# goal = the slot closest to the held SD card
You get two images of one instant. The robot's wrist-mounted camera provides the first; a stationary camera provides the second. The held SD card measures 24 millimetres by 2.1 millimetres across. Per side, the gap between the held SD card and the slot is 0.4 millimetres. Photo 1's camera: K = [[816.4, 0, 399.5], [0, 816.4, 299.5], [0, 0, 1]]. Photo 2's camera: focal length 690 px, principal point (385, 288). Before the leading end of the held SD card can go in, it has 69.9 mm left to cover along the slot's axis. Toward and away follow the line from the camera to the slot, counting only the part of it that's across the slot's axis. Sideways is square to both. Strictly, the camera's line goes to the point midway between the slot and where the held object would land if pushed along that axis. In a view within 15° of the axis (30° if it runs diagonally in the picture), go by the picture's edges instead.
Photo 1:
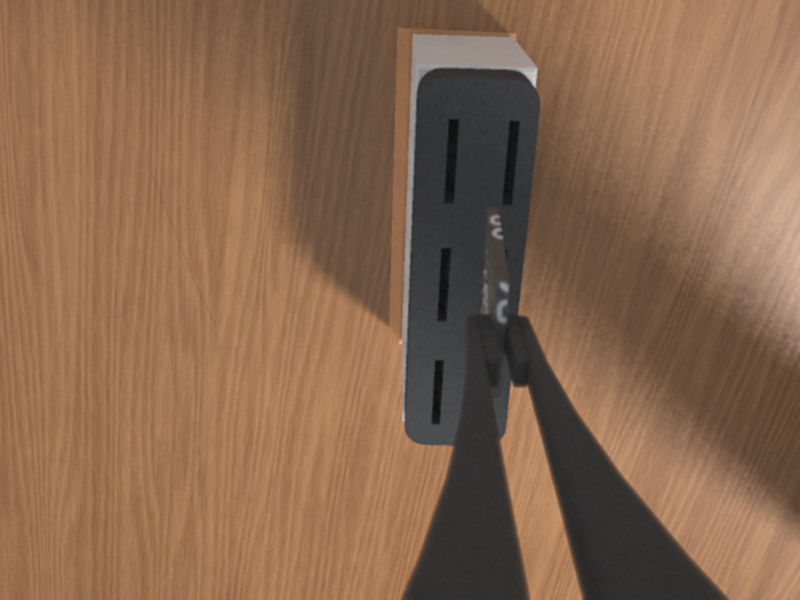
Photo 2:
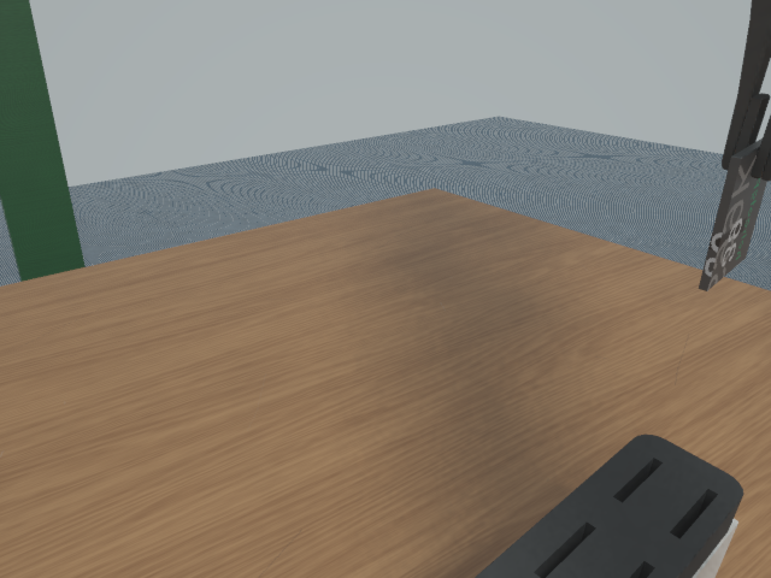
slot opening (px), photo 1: (451, 162)
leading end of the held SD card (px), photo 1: (489, 260)
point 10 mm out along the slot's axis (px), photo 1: (453, 172)
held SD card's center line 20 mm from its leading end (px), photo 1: (495, 308)
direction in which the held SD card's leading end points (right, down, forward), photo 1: [0.04, -0.49, 0.87]
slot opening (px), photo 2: (638, 479)
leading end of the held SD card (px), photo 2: (722, 273)
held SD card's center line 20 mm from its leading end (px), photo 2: (743, 195)
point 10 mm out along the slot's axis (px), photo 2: (647, 453)
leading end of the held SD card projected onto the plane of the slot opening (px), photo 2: (651, 486)
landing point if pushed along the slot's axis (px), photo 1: (465, 162)

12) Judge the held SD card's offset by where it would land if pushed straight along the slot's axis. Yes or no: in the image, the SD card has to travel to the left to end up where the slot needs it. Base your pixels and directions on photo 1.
Yes

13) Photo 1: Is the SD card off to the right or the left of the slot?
It's off to the right.

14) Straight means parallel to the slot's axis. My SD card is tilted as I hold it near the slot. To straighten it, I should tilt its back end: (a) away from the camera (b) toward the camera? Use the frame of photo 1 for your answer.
b

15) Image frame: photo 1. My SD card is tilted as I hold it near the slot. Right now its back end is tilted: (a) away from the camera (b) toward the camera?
a

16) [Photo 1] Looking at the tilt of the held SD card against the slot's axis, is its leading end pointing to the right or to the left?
right

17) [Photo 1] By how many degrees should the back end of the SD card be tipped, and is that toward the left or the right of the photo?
3°, toward the right.

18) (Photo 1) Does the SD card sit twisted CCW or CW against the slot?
It sits twisted 2° CCW.

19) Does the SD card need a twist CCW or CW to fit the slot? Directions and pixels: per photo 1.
It needs a 2° twist CW.

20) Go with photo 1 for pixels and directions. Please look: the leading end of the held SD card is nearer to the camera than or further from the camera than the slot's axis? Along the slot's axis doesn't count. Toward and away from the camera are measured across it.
further
